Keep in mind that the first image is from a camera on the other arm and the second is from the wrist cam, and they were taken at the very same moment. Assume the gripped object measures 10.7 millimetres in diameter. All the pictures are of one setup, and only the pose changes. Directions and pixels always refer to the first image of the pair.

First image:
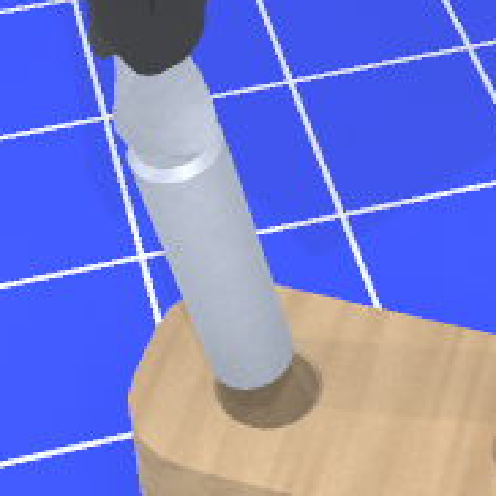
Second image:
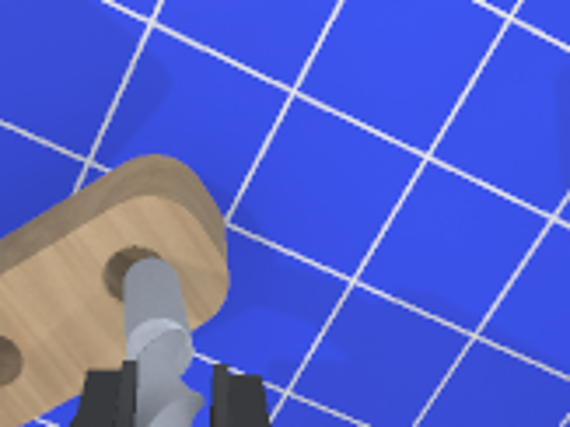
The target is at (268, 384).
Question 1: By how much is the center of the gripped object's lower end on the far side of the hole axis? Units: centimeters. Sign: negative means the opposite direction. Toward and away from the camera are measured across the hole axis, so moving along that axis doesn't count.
+0.24
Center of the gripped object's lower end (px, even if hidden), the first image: (253, 357)
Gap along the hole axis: 0.23 cm

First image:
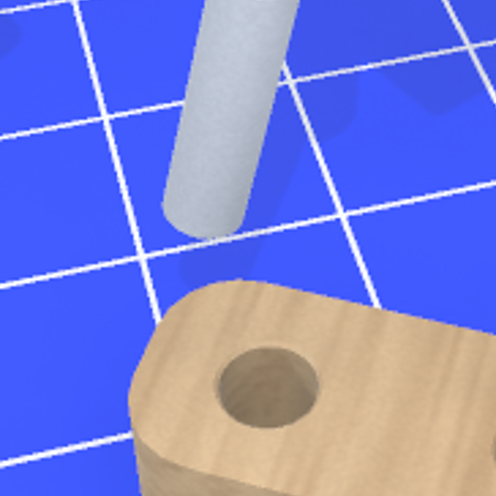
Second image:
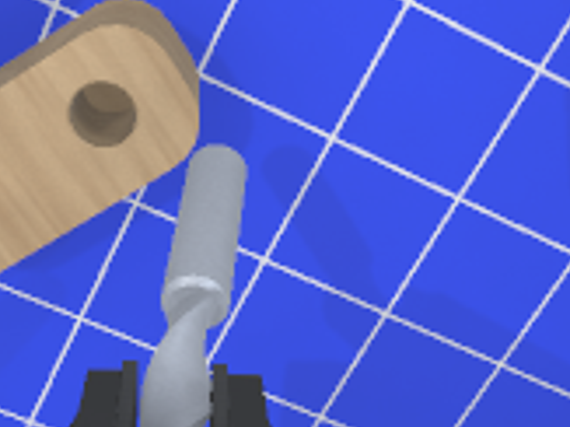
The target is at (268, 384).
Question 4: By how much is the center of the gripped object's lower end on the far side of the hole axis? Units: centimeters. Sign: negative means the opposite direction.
+2.14
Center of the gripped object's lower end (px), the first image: (201, 215)
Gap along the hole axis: 0.84 cm

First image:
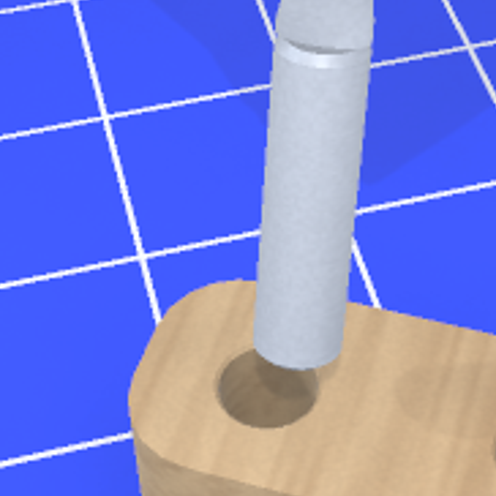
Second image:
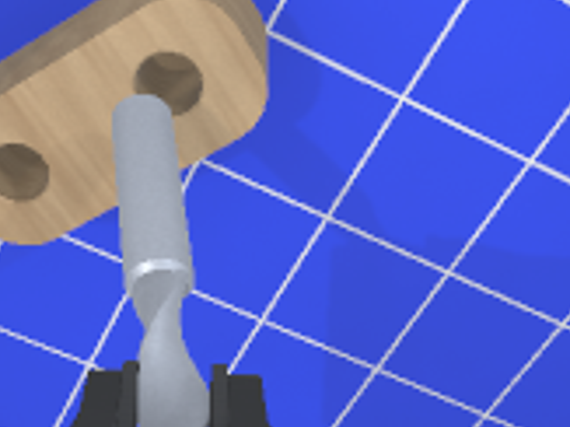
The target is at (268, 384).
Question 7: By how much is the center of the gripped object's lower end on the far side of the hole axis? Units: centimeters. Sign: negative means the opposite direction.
-0.23
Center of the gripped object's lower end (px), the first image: (296, 349)
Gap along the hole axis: 0.96 cm

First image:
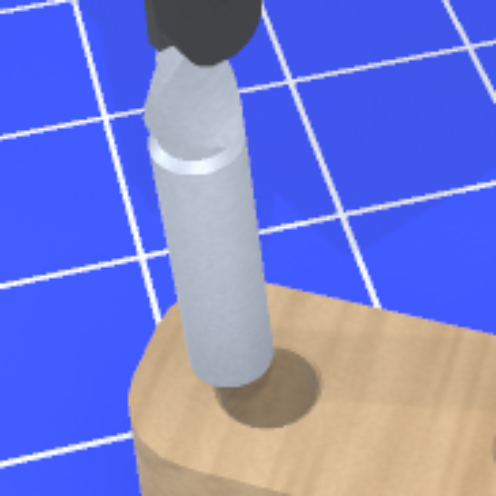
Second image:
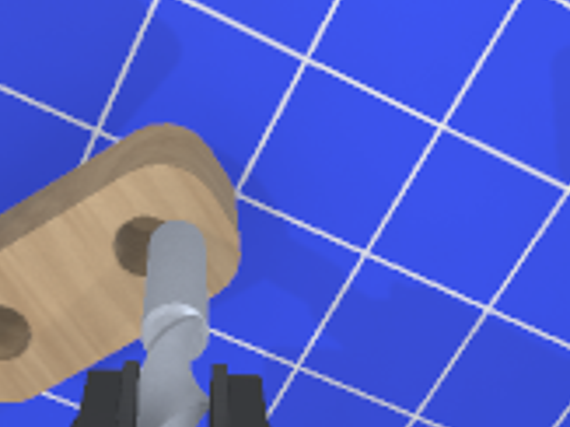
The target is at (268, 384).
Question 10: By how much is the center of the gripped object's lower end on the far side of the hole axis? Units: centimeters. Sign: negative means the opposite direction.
+0.42
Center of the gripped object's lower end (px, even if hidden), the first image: (232, 357)
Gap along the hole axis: 0.04 cm
